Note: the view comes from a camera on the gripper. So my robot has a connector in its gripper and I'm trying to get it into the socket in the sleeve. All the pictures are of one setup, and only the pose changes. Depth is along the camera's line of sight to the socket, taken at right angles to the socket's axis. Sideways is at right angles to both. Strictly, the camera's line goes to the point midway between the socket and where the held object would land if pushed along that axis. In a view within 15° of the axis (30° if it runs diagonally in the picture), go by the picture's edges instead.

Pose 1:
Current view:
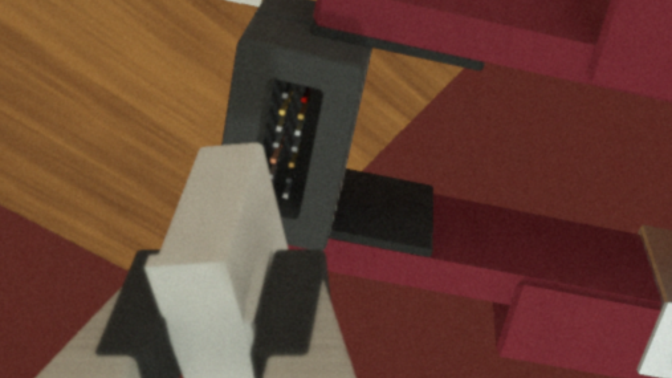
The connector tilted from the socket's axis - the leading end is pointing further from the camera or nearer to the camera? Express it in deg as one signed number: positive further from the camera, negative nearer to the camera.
-6

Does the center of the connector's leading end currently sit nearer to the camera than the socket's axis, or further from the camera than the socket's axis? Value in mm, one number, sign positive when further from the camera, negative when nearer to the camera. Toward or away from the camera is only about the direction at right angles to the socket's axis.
-2
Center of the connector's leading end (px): (249, 215)
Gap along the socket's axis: 23 mm

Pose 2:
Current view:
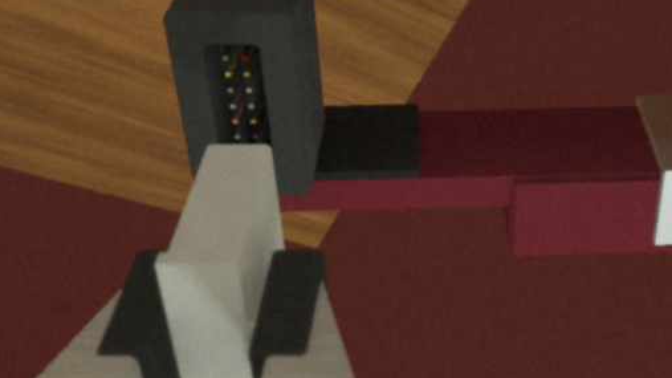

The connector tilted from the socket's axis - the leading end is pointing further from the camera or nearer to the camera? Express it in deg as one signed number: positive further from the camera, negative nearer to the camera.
0

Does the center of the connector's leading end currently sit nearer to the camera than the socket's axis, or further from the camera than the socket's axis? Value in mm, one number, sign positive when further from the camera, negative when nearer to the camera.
-3
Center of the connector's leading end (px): (249, 215)
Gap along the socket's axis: 28 mm

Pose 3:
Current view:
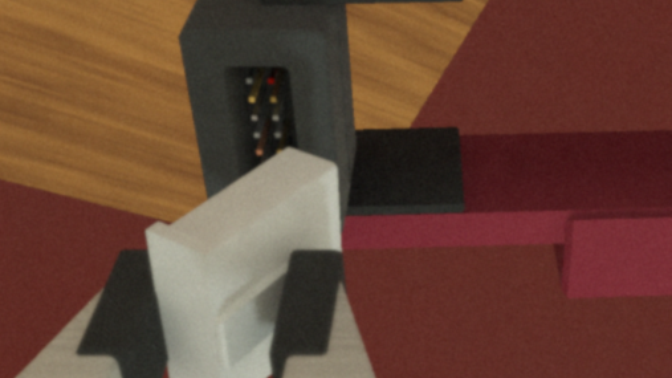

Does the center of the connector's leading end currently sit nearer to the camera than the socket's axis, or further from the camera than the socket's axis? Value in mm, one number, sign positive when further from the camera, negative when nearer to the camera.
5
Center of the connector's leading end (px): (316, 229)
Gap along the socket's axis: 11 mm

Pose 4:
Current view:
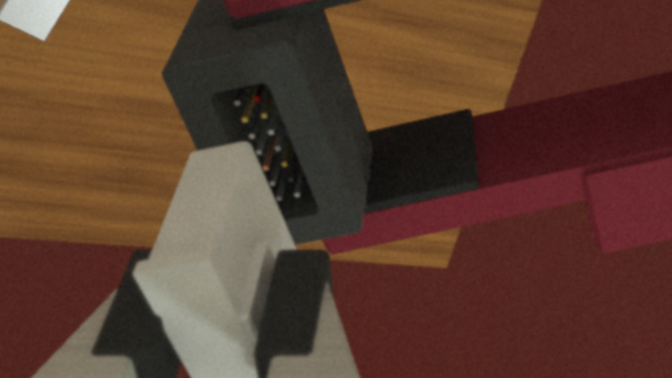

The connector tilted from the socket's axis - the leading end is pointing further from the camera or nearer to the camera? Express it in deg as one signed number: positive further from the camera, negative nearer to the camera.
0

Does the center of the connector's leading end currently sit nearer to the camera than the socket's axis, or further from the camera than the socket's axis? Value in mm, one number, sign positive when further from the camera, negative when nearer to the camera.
0
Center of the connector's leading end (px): (250, 215)
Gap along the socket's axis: 14 mm

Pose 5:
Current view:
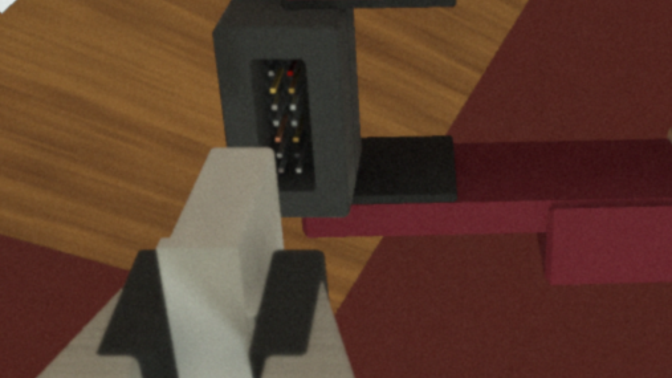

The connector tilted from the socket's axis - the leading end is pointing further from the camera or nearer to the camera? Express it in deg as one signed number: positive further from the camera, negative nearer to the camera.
0

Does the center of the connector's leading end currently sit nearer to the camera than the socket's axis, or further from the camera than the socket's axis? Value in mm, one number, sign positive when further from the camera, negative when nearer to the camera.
0
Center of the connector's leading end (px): (250, 223)
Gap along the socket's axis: 28 mm

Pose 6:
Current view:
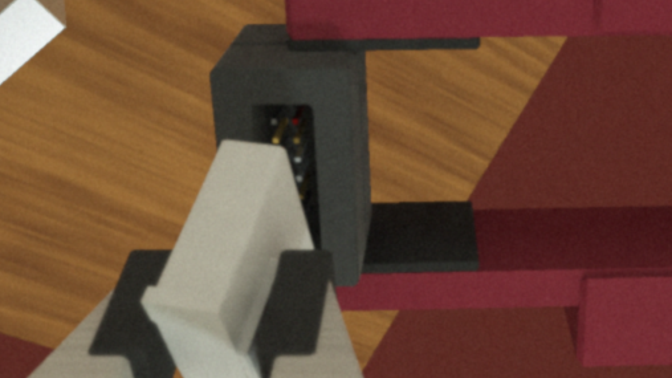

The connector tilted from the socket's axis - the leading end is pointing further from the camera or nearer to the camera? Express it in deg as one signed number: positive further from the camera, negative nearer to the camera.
-30

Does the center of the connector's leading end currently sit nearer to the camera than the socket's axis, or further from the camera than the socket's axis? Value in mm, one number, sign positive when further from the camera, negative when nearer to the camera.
-2
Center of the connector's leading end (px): (271, 199)
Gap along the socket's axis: 11 mm

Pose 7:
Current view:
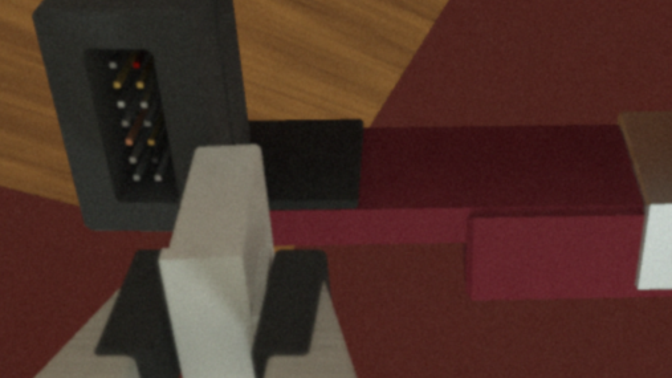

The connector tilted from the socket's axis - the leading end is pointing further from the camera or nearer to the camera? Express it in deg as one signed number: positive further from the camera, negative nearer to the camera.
4

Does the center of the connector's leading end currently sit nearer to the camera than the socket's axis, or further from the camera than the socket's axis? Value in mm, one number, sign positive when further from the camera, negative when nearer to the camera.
6
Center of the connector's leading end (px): (238, 218)
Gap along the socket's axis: 3 mm

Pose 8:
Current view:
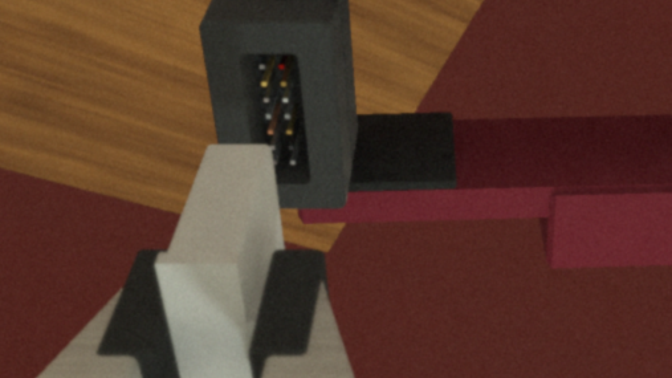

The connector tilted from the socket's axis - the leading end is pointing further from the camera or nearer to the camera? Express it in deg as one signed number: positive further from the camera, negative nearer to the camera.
0

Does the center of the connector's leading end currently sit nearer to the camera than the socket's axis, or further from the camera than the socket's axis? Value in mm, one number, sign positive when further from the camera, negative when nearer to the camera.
0
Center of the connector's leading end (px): (249, 215)
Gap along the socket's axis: 24 mm
